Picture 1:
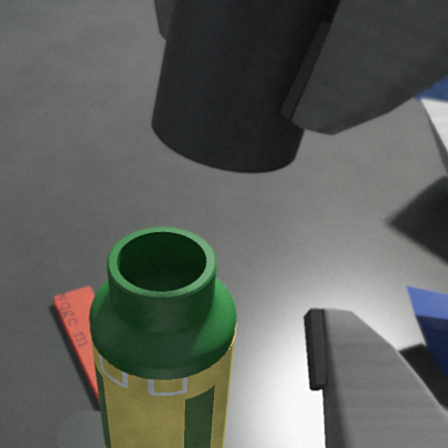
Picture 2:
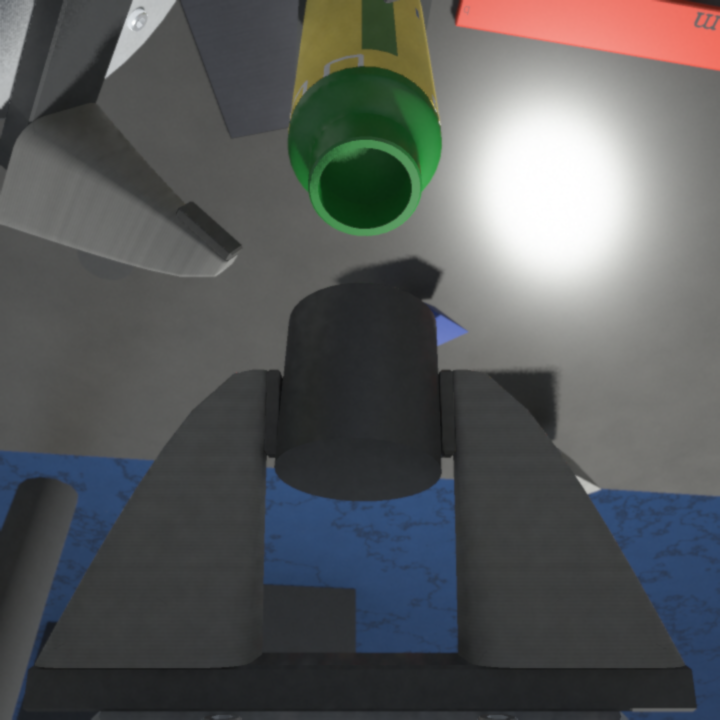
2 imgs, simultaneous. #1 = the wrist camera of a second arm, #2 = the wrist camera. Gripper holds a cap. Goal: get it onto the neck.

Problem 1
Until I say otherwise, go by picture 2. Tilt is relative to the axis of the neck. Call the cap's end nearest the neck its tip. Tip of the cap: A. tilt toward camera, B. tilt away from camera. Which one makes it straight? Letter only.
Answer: B
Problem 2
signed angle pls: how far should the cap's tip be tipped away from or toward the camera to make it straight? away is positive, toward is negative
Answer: +12°
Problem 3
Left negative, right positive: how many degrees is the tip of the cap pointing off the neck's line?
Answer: 2°
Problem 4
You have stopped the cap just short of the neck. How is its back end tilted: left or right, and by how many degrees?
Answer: Left, 2°
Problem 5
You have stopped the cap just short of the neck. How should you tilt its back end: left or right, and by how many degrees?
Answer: Right, 2°
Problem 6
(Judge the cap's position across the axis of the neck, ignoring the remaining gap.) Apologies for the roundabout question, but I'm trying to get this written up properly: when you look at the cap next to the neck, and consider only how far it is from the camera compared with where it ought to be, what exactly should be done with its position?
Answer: Move it closer to the camera
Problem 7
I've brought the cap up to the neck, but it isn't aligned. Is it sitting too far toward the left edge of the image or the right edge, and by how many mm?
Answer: The left edge, 0.6 mm
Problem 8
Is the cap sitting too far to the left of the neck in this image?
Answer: Yes
